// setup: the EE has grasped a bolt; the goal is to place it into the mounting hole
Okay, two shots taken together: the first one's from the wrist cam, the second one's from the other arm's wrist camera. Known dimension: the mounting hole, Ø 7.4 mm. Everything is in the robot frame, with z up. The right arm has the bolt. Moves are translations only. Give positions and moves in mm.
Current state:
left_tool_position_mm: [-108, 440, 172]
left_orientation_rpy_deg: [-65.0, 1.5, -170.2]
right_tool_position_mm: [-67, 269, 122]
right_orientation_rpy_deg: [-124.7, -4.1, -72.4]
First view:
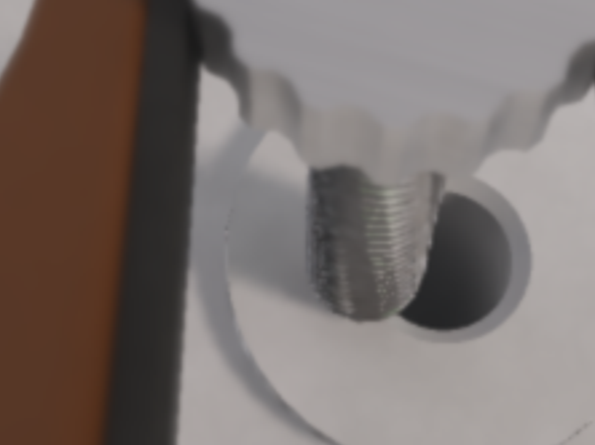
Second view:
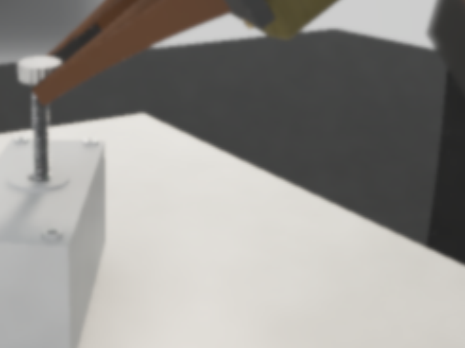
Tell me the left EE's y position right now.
440
